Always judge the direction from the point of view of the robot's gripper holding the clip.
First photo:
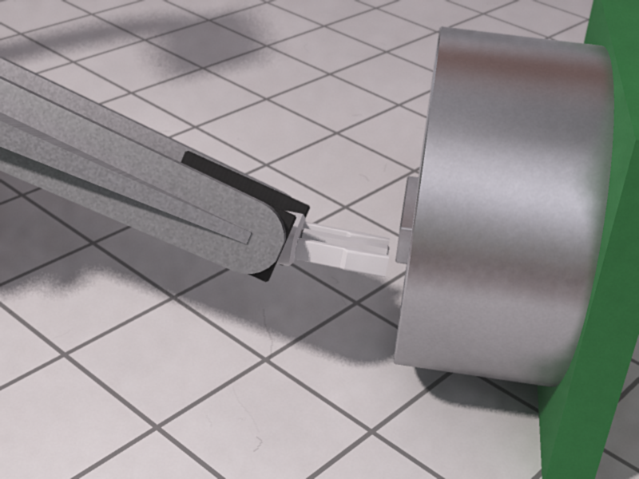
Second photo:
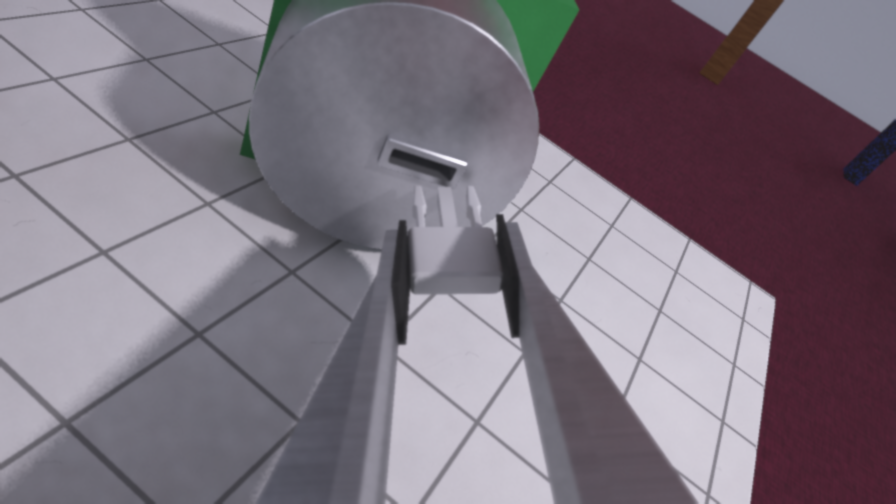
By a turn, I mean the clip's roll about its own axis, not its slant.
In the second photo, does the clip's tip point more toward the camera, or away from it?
away
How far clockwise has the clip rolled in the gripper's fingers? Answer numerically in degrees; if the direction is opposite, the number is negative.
+7
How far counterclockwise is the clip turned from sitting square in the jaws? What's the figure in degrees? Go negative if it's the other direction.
-7
